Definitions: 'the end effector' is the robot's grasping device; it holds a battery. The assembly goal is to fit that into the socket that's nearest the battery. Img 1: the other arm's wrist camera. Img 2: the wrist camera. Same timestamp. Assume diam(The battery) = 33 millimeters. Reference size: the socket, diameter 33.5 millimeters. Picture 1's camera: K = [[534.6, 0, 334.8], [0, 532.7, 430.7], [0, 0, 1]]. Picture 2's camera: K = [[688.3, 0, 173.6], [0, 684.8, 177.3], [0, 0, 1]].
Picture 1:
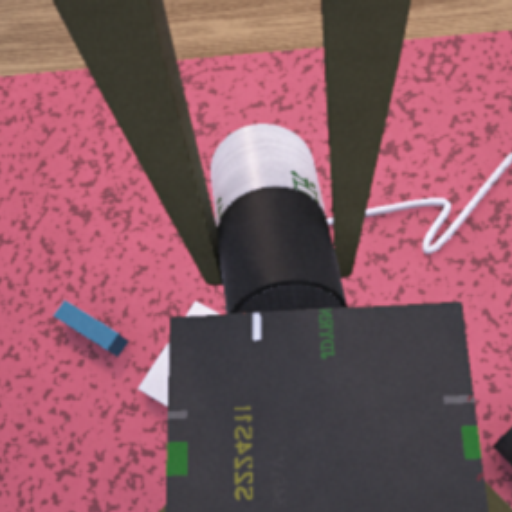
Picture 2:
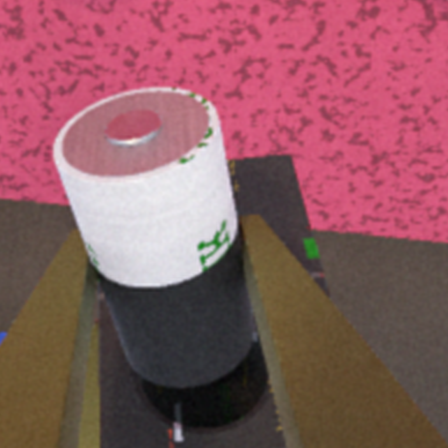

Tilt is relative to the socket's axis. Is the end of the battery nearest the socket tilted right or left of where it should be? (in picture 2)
right

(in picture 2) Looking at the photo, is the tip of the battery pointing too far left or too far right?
It's pointing too far right.

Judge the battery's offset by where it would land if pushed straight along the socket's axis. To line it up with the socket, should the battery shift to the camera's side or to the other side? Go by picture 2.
the camera's side

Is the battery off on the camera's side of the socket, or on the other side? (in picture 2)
the other side

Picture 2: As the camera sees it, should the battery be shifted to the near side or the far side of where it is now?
the near side

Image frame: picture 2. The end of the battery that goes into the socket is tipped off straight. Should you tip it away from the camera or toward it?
away

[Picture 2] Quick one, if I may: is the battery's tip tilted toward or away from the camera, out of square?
Toward

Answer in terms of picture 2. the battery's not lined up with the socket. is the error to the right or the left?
to the left

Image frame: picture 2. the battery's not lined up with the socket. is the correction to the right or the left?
to the right

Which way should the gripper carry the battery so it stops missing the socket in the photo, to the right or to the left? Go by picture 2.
It should carry it to the right.
